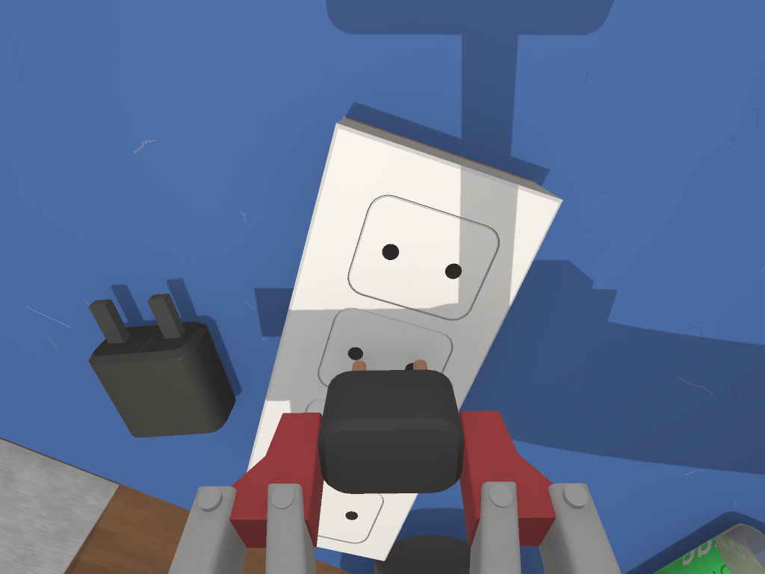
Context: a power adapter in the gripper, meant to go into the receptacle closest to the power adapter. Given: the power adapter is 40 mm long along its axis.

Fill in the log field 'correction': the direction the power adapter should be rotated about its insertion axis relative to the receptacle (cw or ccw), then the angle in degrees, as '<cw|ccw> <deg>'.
cw 19
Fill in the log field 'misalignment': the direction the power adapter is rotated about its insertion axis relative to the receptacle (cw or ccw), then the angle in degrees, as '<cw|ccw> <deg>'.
ccw 19
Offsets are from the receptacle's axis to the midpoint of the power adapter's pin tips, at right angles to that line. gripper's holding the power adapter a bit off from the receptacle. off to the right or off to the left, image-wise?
to the right
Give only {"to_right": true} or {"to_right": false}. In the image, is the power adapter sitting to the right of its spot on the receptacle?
{"to_right": true}
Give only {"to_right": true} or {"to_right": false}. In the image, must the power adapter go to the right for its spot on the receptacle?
{"to_right": false}
